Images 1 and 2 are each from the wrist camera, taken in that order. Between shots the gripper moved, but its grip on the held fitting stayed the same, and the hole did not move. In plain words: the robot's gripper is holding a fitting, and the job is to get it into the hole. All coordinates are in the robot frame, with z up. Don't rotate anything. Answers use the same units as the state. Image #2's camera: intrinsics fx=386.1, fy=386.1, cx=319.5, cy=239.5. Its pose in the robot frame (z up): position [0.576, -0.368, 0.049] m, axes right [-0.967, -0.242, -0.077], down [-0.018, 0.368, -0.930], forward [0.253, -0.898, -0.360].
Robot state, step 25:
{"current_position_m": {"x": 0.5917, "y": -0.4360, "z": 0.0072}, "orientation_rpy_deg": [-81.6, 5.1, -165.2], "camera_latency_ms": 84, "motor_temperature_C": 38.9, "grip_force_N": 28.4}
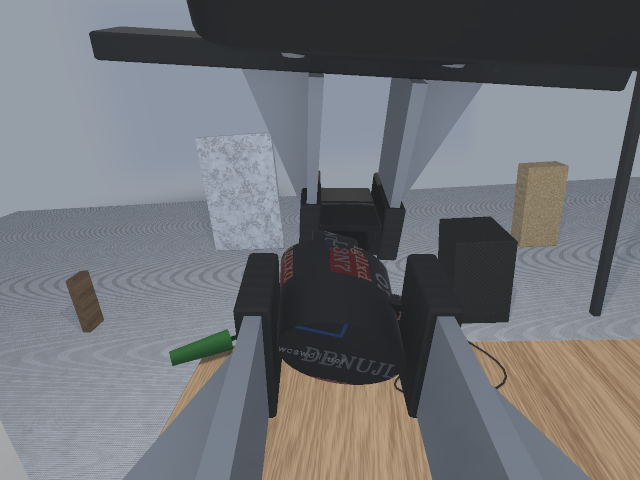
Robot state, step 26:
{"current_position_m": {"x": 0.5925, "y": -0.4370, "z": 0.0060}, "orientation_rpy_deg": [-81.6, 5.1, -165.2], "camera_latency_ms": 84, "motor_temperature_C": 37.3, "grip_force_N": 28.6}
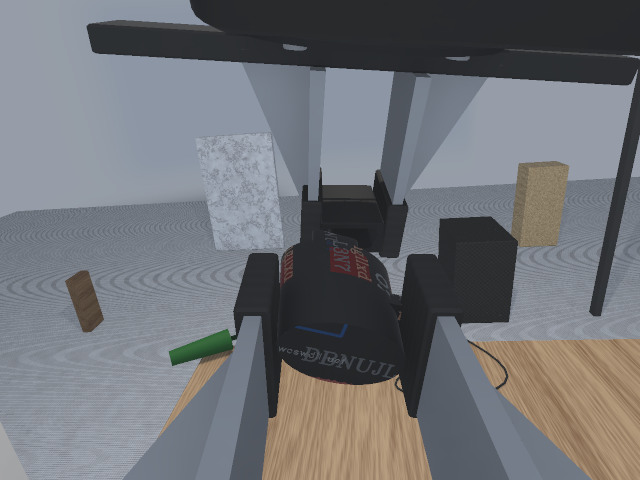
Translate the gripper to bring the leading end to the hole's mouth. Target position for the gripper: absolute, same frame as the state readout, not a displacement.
{"x": 0.5876, "y": -0.4401, "z": 0.0055}
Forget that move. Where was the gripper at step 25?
{"x": 0.5917, "y": -0.4360, "z": 0.0072}
